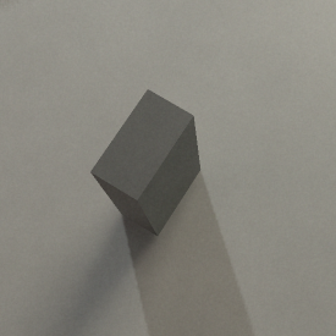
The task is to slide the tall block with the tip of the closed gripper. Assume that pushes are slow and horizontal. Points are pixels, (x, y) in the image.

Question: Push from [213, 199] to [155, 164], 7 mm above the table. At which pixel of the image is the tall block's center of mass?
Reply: [153, 170]

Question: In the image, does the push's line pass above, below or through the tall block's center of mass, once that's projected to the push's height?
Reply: Above it

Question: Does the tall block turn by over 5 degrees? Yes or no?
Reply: Yes
